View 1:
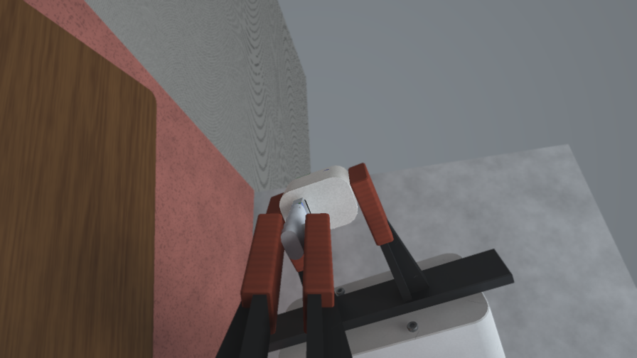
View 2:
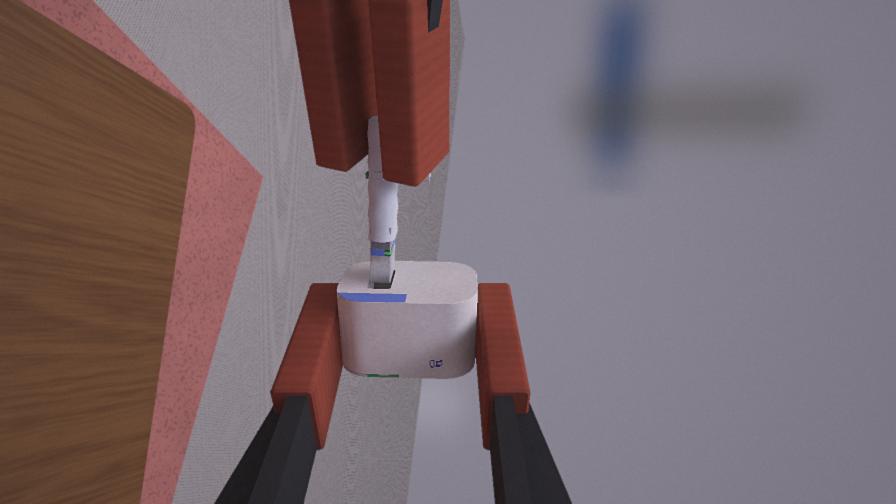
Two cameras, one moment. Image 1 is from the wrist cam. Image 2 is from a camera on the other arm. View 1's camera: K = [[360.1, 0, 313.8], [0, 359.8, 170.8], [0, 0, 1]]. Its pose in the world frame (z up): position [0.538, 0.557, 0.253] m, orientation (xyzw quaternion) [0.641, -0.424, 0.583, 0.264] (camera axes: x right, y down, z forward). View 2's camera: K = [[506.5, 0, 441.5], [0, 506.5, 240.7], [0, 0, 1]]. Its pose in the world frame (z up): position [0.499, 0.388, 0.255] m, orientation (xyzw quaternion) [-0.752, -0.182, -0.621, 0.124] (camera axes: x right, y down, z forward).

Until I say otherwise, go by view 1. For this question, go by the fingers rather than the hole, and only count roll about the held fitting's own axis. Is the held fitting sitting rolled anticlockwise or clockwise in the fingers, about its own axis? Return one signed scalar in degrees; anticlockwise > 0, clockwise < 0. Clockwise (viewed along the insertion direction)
+21
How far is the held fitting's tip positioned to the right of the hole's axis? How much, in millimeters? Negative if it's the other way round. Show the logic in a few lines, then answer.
Tip at (302, 208), hole at (303, 211)
Gap along the axis ≈ 0.3 mm
Pushed straight in, it lands at (302, 208)
Its miss has a component of 2.2 px to the left
Scale that way ≈ 2.43 px/mm
Offset = 2.2 / 2.43 = 0.9 mm
So: -0.9
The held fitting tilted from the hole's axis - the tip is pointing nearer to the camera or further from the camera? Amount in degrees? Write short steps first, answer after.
Tip at (302, 208)
30 mm back along its center line: (293, 238)
If it were straight, that would be at (291, 241)
The difference has a component of 3.3 px nearer to the camera
At about 2.73 px/mm, that's 3.3 / 2.73 = 1.2 mm
Its rear end leans asin(1.2 / 30) = 2° that way, so its tip points further from the camera
So: further, 2 degrees
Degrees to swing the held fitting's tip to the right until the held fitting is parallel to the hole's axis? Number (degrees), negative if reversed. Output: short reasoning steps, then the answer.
Tip at (302, 208)
30 mm back along its center line: (293, 238)
If it were straight, that would be at (291, 241)
The difference has a component of 1.7 px to the right
At about 3.02 px/mm, that's 1.7 / 3.02 = 0.6 mm
Its rear end leans asin(0.6 / 30) = 1° that way, so its tip points to the left
So: +1
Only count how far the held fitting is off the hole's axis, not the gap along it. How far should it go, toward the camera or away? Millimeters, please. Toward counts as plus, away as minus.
-1.2 mm
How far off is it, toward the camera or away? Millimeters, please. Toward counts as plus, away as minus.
+1.2 mm
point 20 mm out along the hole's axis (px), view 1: (297, 232)
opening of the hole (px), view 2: (381, 278)
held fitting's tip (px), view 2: (382, 274)
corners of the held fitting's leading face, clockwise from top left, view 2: (376, 266), (394, 267), (390, 283), (370, 282)
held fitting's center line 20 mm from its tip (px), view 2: (383, 189)
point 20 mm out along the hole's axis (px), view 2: (378, 193)
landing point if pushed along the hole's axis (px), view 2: (382, 275)
